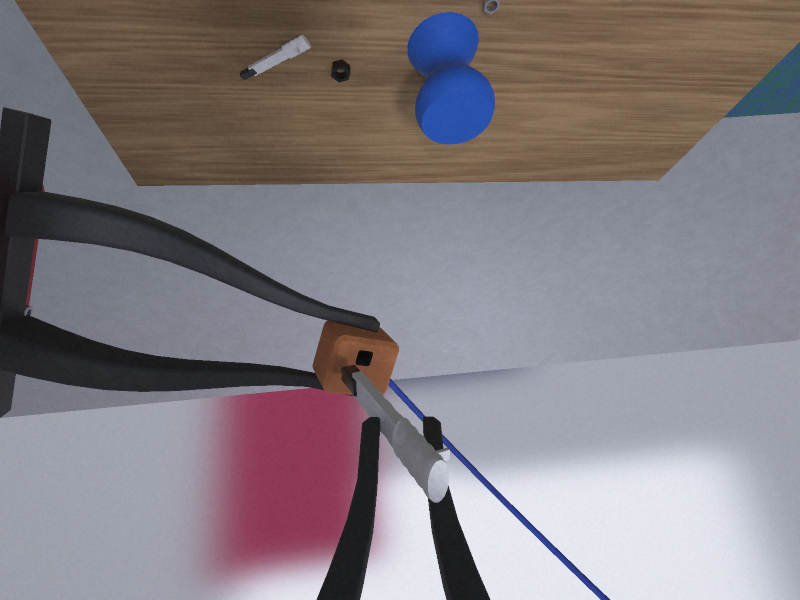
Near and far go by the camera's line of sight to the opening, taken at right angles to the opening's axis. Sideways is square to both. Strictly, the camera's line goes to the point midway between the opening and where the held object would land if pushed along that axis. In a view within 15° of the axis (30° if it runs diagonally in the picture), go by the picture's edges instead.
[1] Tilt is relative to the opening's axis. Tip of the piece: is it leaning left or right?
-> Left.
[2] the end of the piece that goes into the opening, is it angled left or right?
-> left
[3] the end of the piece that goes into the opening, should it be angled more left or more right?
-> right
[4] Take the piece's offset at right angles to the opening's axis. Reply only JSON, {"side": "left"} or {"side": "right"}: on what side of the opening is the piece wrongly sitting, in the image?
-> {"side": "left"}
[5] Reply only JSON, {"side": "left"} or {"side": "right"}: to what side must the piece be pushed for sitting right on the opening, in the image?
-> {"side": "right"}
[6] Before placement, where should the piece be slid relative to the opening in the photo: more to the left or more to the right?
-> It should be slid more to the right.
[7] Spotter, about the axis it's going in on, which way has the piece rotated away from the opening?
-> Counterclockwise
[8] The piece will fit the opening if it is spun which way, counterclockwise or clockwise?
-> clockwise
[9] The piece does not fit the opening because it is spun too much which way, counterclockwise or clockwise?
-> counterclockwise
